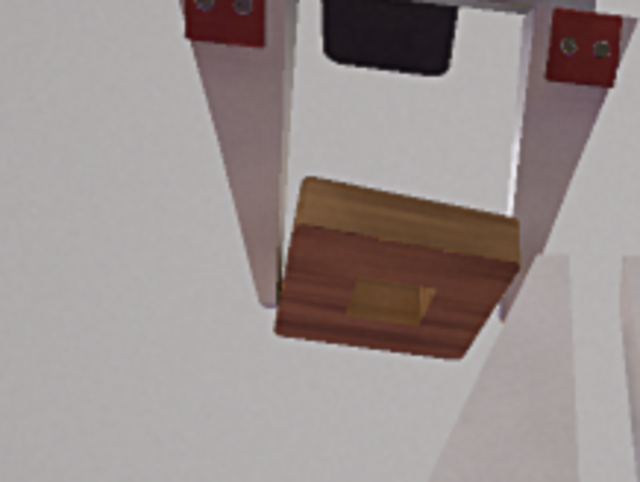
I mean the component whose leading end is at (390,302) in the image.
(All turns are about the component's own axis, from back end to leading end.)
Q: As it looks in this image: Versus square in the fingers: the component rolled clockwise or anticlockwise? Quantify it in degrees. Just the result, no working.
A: Clockwise, 10.1 degrees
